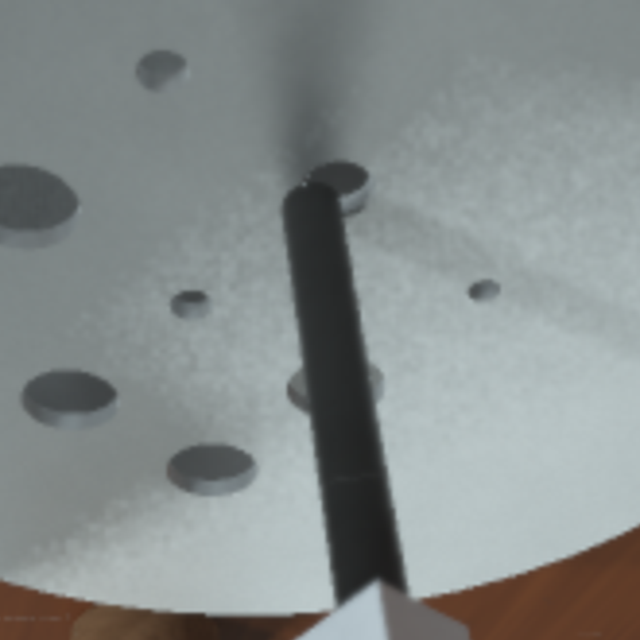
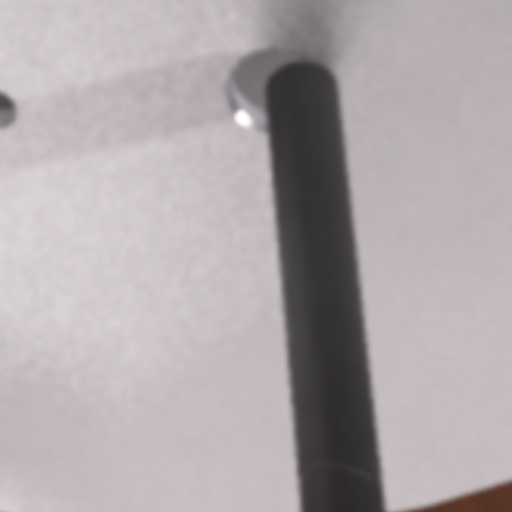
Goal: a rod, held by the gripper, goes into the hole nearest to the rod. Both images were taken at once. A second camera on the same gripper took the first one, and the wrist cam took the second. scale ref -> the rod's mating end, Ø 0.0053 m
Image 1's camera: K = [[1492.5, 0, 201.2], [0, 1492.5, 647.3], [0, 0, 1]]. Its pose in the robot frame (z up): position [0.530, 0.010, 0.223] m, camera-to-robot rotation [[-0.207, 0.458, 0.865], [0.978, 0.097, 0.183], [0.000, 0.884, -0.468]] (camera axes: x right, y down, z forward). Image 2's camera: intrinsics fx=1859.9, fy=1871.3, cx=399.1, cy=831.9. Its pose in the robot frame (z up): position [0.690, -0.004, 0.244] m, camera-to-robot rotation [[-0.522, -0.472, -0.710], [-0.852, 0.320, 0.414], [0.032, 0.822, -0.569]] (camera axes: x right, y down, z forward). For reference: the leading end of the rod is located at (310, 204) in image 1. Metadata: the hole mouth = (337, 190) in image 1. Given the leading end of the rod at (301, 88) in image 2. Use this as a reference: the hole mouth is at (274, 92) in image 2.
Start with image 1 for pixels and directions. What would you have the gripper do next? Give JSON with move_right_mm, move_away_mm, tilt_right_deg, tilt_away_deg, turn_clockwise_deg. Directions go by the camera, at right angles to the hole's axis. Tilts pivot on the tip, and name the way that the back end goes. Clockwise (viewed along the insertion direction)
{"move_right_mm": 2.5, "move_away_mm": 0.5, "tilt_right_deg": -4, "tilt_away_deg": 8, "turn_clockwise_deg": 0}
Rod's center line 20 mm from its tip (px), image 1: (334, 359)
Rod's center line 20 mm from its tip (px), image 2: (323, 306)
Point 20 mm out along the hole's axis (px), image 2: (273, 273)
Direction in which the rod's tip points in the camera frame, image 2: [-0.09, -0.89, 0.44]
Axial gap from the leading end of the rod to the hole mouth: 2 mm
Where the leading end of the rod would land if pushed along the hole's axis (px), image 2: (301, 72)
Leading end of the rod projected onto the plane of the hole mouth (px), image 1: (309, 188)
